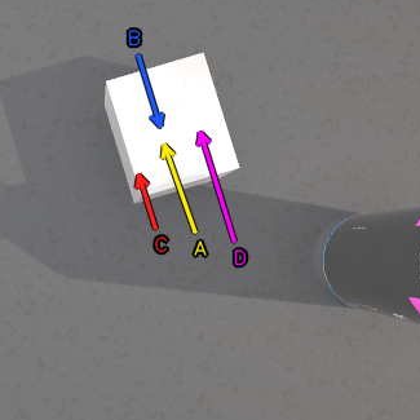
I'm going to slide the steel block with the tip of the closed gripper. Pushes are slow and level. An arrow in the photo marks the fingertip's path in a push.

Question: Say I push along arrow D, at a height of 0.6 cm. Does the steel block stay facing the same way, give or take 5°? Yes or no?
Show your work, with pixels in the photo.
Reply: The push goes from [234, 240] to [200, 133].
In the photo, it goes mostly up.
The center of mass is at [166, 133]. Projected to the push's height, it's at [162, 139].
The push's line passes right of the center of mass.
Pushing up, right of the center of mass, turns it counterclockwise.
Answer: No
